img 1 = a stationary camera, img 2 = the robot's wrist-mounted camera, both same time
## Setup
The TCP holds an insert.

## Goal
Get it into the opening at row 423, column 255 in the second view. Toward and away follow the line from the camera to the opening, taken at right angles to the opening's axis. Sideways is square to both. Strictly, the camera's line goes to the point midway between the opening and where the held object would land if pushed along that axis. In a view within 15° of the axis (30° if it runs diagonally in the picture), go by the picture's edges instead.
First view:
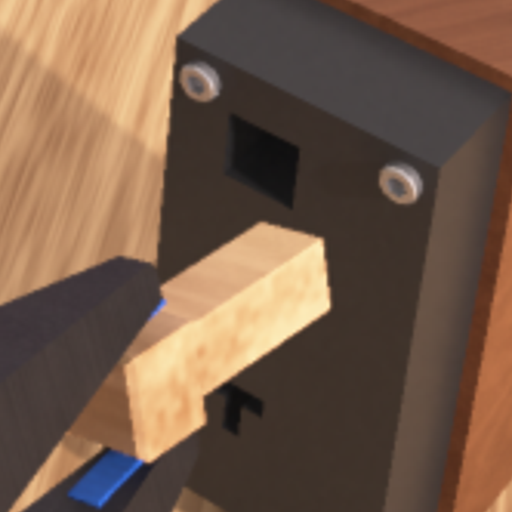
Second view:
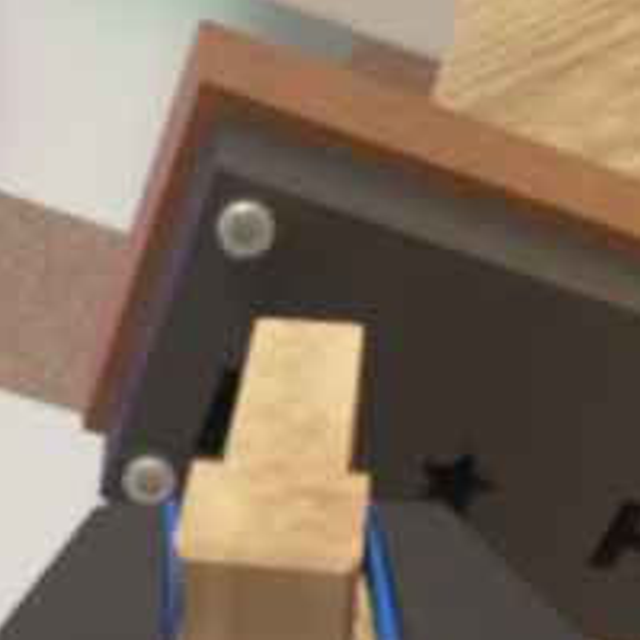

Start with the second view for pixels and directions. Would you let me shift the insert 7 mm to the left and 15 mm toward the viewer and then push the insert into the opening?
No. That move goes the wrong way. Swing the insert's back end 9 degrees to the right and 3 degrees toward the viewer, pivoting on its tip. Roll it 19 degrees clockwise, as seen from its back end. Move the insert 7 mm to the left and 15 mm away from the viewer. Then push it straight in.
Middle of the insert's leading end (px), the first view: (295, 265)
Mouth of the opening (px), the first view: (260, 161)
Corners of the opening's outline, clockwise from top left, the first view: (229, 111), (300, 147), (292, 210), (223, 173)
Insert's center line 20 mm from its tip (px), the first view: (208, 322)
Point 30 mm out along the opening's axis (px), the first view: (148, 268)
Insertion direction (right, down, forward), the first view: [0.62, -0.43, 0.65]
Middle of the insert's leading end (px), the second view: (307, 368)
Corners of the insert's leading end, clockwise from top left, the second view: (258, 319), (362, 326), (355, 415), (256, 407)
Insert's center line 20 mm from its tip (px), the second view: (290, 469)
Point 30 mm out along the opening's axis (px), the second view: (264, 556)
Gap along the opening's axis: 16 mm
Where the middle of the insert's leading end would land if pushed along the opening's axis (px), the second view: (299, 307)
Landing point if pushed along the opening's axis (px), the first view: (353, 205)
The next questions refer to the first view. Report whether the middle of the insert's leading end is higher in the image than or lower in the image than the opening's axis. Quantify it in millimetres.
14 mm lower
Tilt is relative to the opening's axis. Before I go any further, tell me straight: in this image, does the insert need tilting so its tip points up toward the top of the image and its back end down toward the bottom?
Yes
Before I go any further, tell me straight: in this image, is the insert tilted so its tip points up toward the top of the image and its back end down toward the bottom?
No
